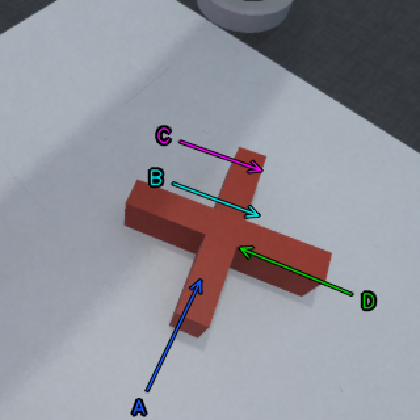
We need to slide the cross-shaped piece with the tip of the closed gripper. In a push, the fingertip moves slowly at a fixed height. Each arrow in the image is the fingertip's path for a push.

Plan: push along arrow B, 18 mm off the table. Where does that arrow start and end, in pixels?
From [173, 183] to [257, 215]

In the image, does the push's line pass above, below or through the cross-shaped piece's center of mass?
Above it

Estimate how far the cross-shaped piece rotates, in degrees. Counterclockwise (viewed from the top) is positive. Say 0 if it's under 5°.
-30
